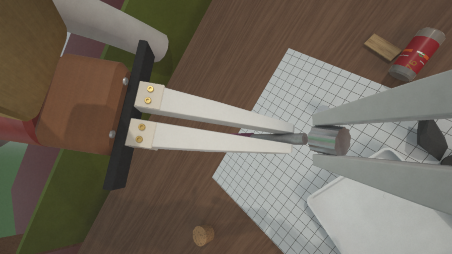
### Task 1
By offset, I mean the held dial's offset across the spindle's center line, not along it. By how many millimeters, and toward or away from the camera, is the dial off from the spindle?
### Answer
10.5 mm toward the camera.
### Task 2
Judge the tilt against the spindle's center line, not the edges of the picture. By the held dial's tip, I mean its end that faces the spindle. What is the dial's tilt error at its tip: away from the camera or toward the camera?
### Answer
The tip is off by 8° away from the camera.
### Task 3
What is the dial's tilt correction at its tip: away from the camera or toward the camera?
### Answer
The tip needs 8° toward the camera.
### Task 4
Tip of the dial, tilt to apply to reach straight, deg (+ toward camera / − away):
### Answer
8°
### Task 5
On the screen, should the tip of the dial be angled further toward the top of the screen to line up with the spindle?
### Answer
No
